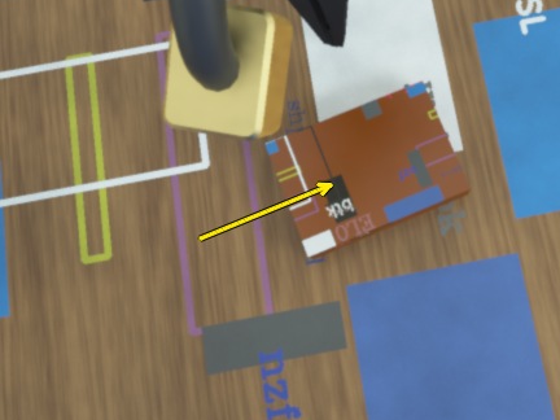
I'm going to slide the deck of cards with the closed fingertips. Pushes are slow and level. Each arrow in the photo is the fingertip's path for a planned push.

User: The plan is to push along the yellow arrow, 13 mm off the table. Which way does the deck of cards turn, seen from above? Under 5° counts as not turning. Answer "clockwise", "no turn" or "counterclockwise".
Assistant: no turn
